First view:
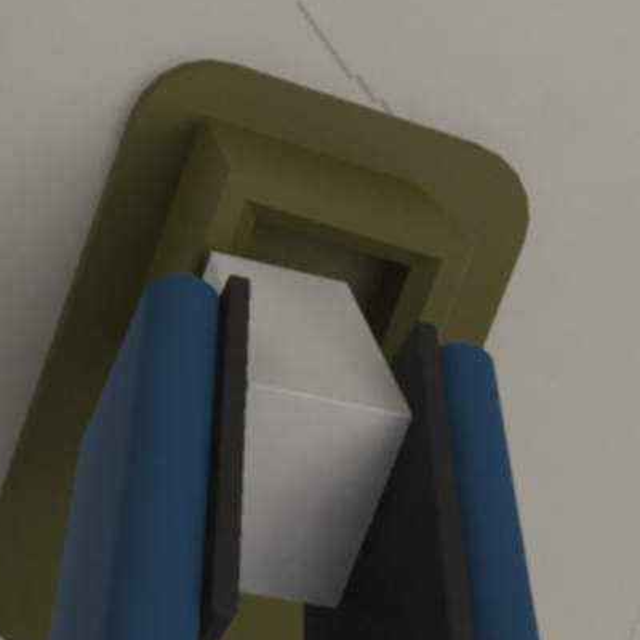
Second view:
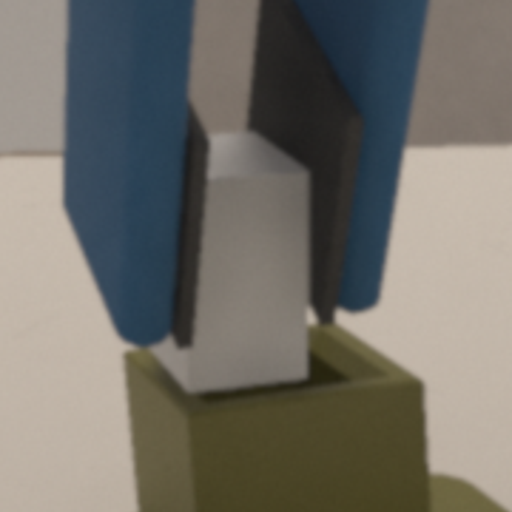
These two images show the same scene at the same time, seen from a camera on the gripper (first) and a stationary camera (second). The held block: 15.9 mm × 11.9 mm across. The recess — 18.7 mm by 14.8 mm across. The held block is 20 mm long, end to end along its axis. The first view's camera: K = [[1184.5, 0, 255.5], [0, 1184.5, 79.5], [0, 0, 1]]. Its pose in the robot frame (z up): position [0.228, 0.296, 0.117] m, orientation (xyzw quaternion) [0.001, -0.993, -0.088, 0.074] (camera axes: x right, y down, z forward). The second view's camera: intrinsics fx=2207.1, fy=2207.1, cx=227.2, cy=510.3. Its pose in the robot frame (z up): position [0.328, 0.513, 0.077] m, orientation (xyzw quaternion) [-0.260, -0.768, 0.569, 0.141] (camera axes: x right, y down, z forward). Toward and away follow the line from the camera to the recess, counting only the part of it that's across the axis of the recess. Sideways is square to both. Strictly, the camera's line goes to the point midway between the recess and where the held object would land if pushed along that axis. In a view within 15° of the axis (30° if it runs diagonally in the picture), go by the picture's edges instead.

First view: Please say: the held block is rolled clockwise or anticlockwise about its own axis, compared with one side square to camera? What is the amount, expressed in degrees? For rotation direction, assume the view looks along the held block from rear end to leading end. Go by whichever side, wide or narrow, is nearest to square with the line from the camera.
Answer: 33 degrees clockwise
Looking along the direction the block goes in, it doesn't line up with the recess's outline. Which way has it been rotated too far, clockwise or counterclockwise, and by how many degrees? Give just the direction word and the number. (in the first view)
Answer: counterclockwise 3
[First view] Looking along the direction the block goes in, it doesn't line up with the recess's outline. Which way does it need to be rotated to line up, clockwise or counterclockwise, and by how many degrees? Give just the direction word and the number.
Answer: clockwise 3
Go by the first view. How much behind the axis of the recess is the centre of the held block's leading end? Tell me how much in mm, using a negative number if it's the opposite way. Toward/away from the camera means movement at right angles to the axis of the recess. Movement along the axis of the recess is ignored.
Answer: -2
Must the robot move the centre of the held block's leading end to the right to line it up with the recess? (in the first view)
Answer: yes
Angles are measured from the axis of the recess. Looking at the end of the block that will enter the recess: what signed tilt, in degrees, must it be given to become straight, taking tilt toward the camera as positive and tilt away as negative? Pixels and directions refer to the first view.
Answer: -6°
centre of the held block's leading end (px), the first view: (250, 350)
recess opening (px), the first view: (302, 349)
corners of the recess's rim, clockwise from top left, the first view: (258, 225), (417, 273), (343, 467), (186, 425)
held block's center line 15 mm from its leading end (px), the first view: (281, 453)
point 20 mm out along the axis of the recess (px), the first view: (354, 462)
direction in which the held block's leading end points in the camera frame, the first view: [-0.15, -0.29, 0.95]
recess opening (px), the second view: (266, 363)
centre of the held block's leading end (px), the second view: (222, 360)
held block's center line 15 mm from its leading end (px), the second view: (221, 211)
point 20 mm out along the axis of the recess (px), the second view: (251, 162)
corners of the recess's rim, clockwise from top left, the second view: (171, 353), (309, 333), (367, 374), (219, 396)
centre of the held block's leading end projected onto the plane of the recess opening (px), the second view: (223, 372)
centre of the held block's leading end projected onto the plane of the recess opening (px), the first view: (248, 344)
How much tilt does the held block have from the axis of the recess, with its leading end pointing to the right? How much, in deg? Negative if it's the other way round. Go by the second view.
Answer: -4
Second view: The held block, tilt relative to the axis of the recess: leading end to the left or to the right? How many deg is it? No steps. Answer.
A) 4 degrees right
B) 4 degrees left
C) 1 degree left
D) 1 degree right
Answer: B
